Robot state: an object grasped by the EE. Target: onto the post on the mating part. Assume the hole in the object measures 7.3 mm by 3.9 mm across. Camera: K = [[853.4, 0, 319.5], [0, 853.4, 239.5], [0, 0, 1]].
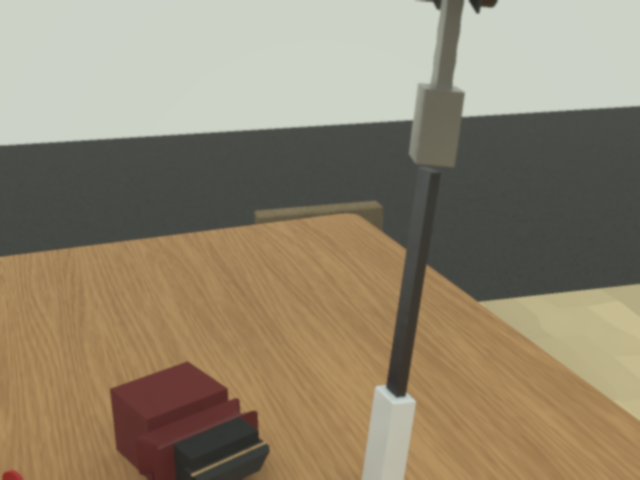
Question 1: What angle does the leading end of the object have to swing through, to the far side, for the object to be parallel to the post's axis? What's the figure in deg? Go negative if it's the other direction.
-1

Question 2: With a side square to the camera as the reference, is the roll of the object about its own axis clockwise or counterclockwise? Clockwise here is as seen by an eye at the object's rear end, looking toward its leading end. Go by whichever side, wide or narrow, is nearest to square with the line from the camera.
counterclockwise

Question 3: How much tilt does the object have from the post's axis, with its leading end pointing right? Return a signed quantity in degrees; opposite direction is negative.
1

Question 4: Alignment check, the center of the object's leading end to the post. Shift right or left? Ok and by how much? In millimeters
0.0 mm

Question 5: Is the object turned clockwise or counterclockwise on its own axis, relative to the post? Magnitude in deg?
22° clockwise

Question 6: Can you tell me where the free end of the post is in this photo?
[429, 169]

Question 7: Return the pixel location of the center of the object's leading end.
[431, 160]

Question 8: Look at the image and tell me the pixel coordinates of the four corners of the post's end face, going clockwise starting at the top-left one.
[418, 167], [428, 167], [441, 172], [430, 172]

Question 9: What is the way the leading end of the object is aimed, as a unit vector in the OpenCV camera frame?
[-0.09, 0.95, 0.29]

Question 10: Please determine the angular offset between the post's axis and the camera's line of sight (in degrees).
79

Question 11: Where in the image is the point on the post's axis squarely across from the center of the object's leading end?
[431, 160]

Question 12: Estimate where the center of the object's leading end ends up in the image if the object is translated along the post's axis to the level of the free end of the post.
[429, 169]
